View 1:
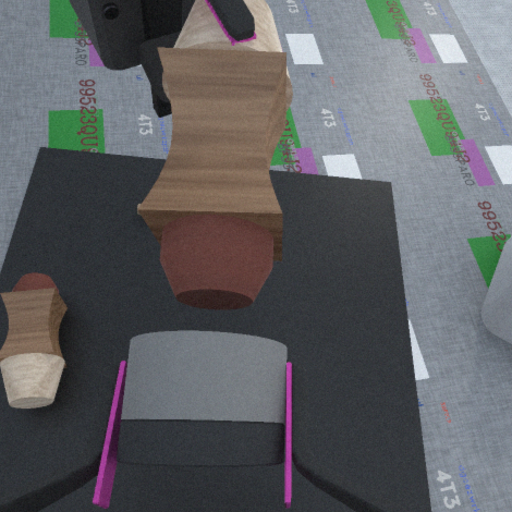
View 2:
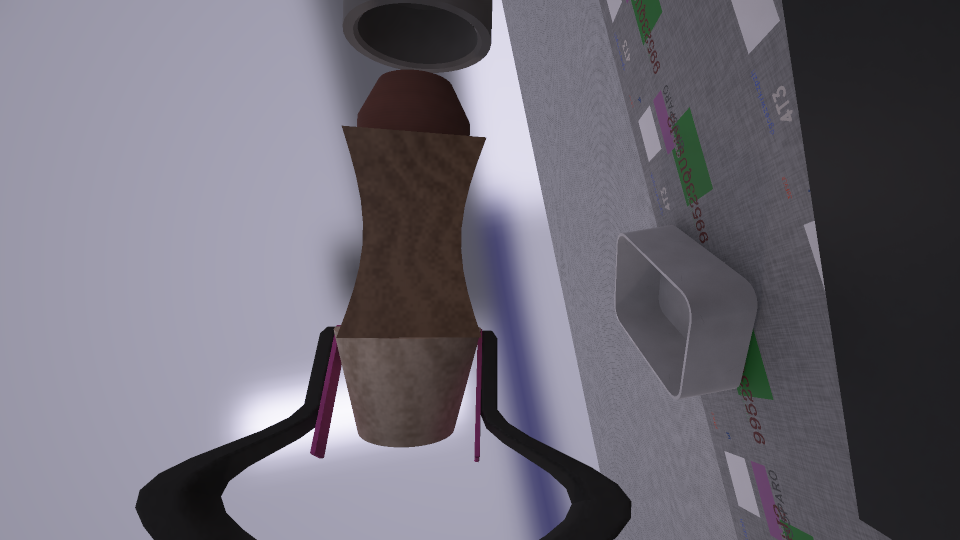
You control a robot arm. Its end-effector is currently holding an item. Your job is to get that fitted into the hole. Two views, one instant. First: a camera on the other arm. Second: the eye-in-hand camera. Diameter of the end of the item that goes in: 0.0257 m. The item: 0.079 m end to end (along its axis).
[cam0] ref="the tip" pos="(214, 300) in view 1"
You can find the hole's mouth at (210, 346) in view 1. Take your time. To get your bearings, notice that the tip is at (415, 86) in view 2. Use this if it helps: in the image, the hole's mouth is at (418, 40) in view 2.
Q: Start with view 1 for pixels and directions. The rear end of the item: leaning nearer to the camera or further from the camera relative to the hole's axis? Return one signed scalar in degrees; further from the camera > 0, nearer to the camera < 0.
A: 0
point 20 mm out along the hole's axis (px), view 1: (216, 261)
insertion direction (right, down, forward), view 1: [-0.02, 0.96, -0.28]
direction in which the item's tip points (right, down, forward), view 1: [-0.01, 0.96, -0.29]
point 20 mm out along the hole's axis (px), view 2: (416, 127)
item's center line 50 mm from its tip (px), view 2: (410, 301)
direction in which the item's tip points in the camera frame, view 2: [0.02, -1.00, 0.00]
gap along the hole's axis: 10.4 mm
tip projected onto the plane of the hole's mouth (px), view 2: (416, 41)
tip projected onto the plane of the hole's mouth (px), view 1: (211, 346)
